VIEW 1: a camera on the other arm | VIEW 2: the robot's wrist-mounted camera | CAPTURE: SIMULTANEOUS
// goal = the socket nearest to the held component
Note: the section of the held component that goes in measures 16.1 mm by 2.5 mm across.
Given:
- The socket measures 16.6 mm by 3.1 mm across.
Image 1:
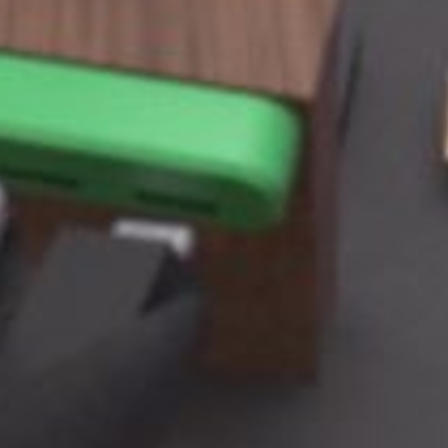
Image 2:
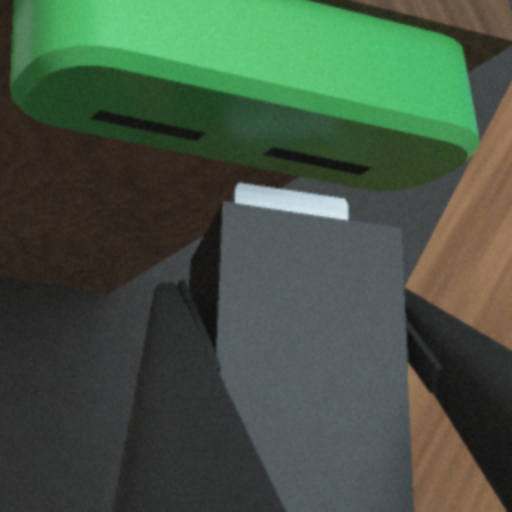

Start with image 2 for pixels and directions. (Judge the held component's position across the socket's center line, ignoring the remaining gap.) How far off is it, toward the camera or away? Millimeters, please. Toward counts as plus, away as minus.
-1.3 mm

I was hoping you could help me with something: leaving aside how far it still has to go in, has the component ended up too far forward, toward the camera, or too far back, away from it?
back

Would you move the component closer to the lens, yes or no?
Yes

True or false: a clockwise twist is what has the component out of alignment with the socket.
False

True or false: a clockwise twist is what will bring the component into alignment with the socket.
True

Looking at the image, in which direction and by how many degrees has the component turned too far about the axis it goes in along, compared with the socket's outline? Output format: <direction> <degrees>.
counterclockwise 18

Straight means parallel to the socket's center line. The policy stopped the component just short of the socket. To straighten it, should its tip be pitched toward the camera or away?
Its tip should be pitched toward the camera.

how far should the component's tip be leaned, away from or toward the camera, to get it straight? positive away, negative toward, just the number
-3°

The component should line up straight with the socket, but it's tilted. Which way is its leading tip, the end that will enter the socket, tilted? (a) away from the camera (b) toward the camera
a

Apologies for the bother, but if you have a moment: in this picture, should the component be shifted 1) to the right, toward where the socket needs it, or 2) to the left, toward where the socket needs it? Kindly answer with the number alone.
1

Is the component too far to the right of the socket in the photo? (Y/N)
N

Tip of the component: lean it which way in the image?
Left

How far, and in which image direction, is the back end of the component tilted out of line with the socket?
5° to the left

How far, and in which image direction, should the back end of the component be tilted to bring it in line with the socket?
5° to the right
